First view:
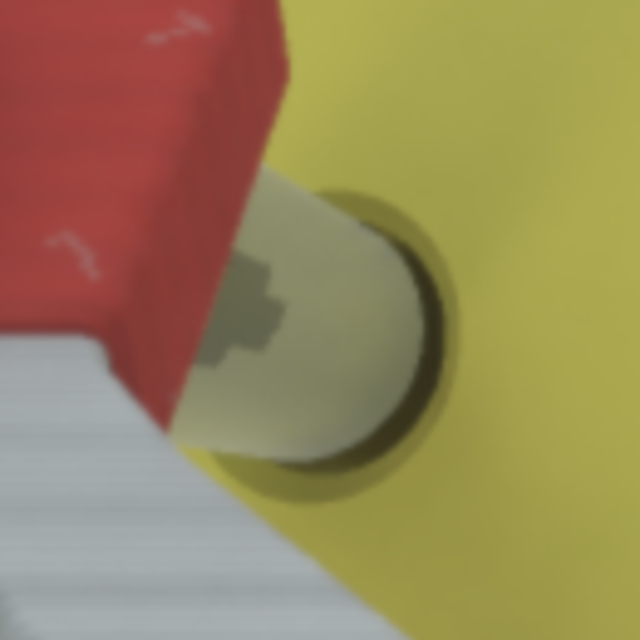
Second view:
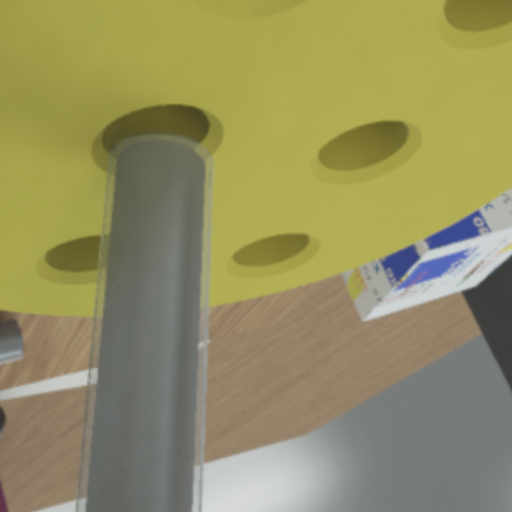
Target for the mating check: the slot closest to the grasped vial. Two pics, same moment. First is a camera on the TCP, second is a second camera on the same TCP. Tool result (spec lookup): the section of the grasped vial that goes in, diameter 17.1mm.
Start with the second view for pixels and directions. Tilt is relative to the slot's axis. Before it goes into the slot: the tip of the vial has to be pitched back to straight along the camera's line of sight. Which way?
Away from the lens

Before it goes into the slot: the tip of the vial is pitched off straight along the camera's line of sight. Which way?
Toward the lens

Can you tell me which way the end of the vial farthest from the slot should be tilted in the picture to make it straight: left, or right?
Right
